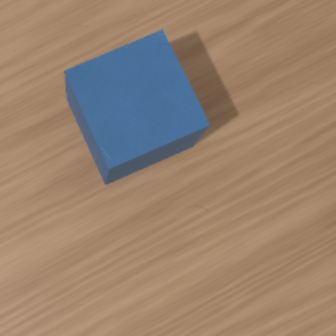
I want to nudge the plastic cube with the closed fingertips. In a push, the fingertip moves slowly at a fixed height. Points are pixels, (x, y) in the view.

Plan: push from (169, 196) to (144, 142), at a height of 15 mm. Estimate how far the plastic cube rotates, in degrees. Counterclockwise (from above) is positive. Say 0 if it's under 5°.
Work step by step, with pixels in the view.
In the view, it goes mostly up.
The center of mass is at (132, 111). Projected to the push's height, it's at (131, 115).
The push's line passes through the center of mass.
Pushing up, through the center of mass, slides it with almost no turn.
Answer: 0
